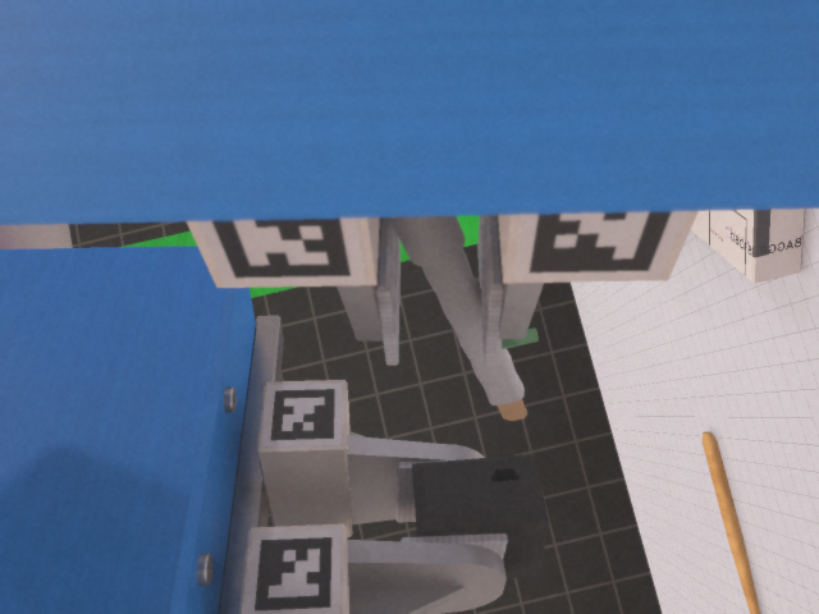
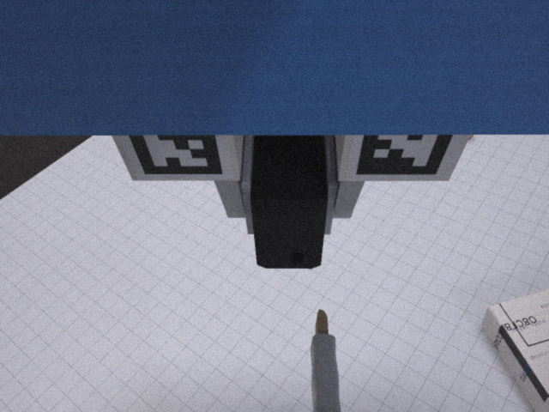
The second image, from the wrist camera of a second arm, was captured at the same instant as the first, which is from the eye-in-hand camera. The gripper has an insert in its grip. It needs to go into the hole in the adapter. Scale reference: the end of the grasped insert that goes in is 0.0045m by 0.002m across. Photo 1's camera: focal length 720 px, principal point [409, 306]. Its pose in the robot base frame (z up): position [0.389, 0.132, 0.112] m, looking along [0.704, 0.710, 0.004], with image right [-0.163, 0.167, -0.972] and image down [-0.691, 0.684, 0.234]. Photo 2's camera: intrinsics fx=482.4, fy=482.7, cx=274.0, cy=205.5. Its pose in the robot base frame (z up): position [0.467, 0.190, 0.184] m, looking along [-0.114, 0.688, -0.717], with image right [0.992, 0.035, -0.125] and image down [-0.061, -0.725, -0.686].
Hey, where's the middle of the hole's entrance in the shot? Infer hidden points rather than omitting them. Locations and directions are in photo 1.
[504, 474]
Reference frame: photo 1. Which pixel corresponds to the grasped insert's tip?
[517, 417]
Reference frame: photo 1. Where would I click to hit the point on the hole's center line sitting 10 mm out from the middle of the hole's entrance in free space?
[506, 443]
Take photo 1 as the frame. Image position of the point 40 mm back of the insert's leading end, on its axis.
[446, 267]
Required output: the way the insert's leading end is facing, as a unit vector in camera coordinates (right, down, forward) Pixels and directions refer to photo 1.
[0.36, 0.64, 0.68]
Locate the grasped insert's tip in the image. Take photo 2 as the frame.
[321, 313]
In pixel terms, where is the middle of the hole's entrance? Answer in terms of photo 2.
[297, 258]
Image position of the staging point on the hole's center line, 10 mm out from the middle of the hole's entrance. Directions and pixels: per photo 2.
[297, 301]
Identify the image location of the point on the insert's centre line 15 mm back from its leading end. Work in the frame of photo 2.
[324, 378]
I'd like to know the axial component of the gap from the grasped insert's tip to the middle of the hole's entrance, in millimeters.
11.2 mm
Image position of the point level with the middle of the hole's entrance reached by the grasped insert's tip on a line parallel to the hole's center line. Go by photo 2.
[319, 264]
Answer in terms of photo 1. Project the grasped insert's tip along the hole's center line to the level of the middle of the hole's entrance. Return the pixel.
[514, 452]
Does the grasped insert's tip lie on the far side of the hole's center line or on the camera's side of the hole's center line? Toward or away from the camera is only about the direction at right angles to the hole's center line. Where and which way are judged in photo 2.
far side
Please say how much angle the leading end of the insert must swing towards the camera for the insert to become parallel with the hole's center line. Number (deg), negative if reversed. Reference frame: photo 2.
18
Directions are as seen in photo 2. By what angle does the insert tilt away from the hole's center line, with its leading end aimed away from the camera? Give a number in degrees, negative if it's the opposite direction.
18
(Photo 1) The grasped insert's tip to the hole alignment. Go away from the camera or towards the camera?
towards
